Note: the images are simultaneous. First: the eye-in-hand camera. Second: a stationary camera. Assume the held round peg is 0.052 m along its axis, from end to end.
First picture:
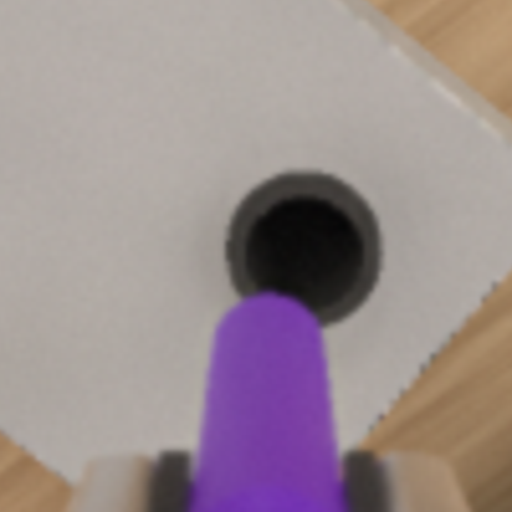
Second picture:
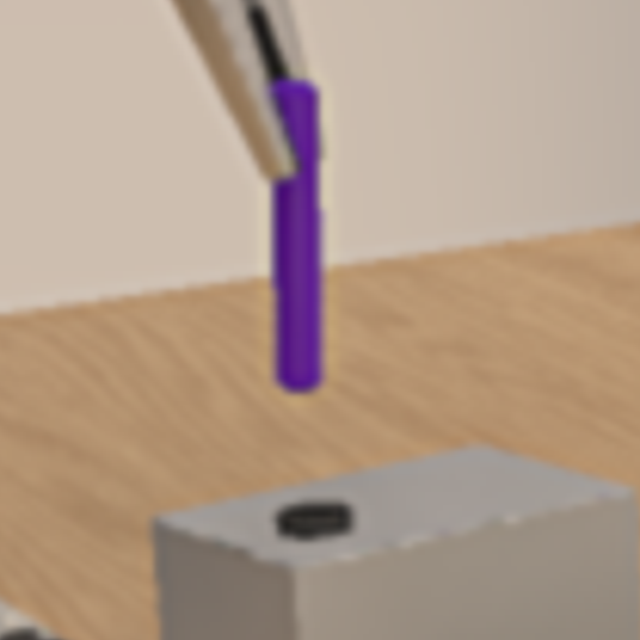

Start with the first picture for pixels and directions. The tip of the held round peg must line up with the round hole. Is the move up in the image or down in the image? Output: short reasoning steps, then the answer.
Tip at (268, 346), round hole at (304, 255)
Gap along the axis ≈ 20.4 mm
Pushed straight in, it lands at (268, 281)
Its miss has a component of 25.7 px down in the image
Scale that way ≈ 11.31 px/mm
Offset = 25.7 / 11.31 = 2.3 mm
So: Up
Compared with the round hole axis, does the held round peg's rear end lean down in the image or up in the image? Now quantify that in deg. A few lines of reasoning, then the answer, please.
Tip at (268, 346)
30 mm back along its center line: (267, 454)
If it were straight, that would be at (268, 479)
The difference has a component of 24.6 px up in the image
At about 15.47 px/mm, that's 24.6 / 15.47 = 1.6 mm
Its rear end leans asin(1.6 / 30) = 3° that way, so its tip points down in the image
So: 3° up
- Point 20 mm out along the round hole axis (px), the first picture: (309, 315)
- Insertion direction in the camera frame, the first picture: [0.00, -0.25, 0.97]
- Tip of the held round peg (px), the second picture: (299, 389)
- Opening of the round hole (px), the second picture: (314, 510)
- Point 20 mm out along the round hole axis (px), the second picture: (306, 396)
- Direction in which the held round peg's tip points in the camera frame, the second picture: [0.05, 0.94, 0.35]
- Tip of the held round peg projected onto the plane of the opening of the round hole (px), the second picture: (307, 505)
